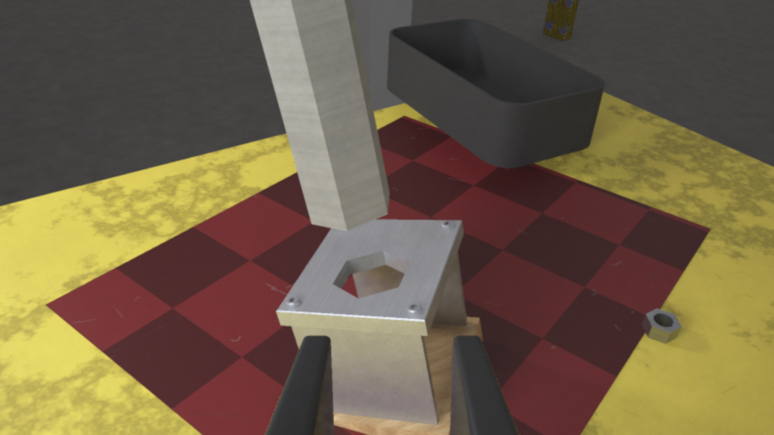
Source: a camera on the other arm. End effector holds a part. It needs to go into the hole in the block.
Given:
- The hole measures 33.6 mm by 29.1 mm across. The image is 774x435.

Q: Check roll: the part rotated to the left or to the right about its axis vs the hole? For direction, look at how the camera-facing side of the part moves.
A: Right
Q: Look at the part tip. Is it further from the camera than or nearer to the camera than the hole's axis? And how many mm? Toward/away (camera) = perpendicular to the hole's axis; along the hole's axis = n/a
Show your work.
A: Leading end at [351, 207], hole at [371, 273]
Gap along the axis ≈ 36.5 mm
Pushed straight in, it lands at [369, 284]
Its miss has a component of 9.8 px nearer to the camera
Scale that way ≈ 1.38 px/mm
Offset = 9.8 / 1.38 = 7.1 mm
So: Nearer, 7.1 mm
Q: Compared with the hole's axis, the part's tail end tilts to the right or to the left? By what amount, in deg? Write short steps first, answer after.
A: Leading end at [351, 207]
50 mm back along its center line: [322, 82]
If it were straight, that would be at [322, 82]
The difference has a component of 0.4 px to the left
At about 2.93 px/mm, that's 0.4 / 2.93 = 0.1 mm
Its tail end leans asin(0.1 / 50) = 0° that way
So: 0 deg
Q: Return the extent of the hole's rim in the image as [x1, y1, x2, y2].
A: [334, 251, 408, 297]
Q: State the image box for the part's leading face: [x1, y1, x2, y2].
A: [312, 187, 389, 230]
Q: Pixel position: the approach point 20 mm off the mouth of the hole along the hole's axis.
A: [362, 233]
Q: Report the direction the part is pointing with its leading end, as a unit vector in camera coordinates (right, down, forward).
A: [0.17, 0.84, 0.51]
